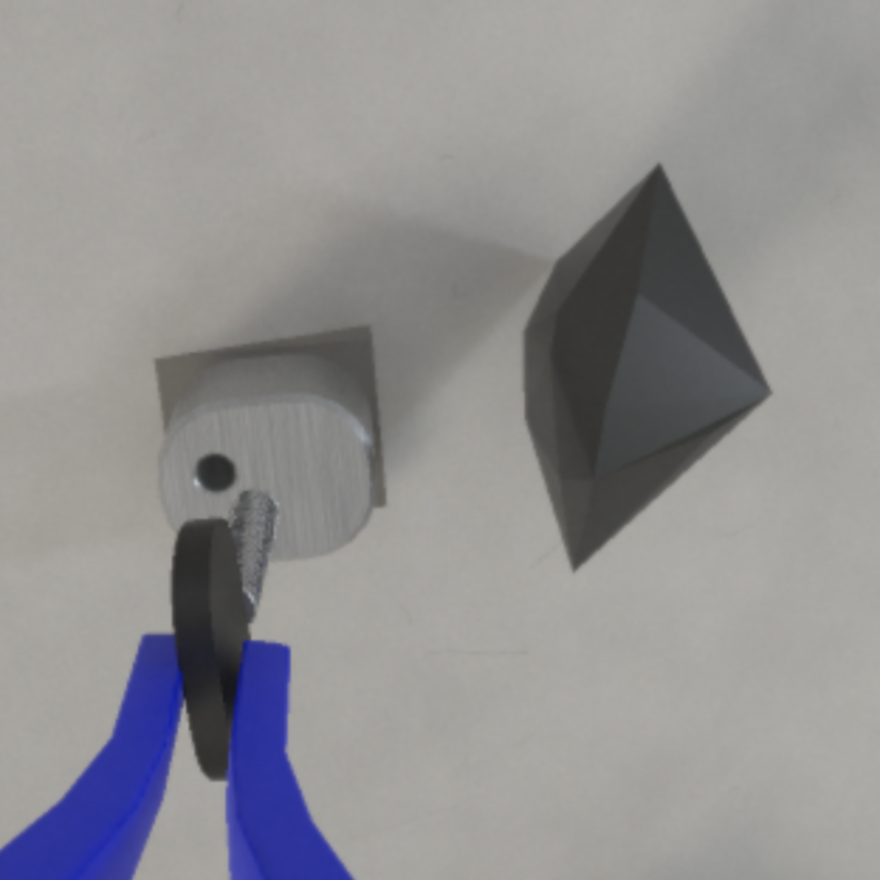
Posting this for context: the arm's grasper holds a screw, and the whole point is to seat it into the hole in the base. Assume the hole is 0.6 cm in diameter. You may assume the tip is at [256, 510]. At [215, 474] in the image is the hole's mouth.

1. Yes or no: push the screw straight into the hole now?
No. Tilt the screw's rear end 3.3° right, pivoting on its tip. Shift the screw 5.5 mm left and 19.8 mm farther from the camera. Then push it straight in.
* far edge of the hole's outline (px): [212, 492]
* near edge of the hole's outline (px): [219, 455]
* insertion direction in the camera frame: [0.00, -0.33, 0.94]
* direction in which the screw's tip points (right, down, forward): [0.06, -0.32, 0.95]
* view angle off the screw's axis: 23.4°
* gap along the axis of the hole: 56.5 mm
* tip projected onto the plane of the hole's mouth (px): [276, 354]
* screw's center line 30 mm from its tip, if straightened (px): [236, 657]
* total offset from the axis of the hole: 20.5 mm
